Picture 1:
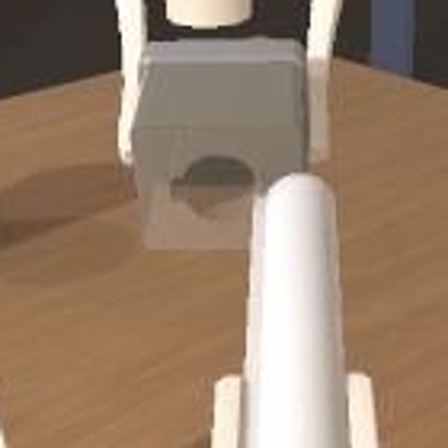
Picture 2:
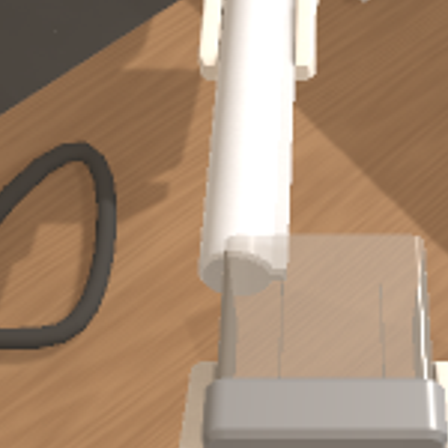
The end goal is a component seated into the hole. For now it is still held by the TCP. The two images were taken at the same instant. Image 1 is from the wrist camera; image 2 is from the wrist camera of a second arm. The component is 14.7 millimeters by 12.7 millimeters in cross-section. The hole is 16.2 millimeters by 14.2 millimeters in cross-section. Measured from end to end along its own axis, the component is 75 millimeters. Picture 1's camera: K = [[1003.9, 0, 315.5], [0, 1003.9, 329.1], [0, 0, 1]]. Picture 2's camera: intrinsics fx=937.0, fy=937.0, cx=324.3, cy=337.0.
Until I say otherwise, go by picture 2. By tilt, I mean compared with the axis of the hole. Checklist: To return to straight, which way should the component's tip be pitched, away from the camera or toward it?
The tip should be pitched 1.5° away from the camera.
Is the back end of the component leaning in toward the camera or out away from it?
away
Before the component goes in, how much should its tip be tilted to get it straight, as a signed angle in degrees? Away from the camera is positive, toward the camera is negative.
+1.5°
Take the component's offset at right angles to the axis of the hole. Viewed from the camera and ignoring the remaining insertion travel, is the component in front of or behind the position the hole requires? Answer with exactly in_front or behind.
behind
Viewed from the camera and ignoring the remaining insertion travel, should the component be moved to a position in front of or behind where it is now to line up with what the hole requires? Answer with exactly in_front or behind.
in_front
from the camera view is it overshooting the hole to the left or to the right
to the left
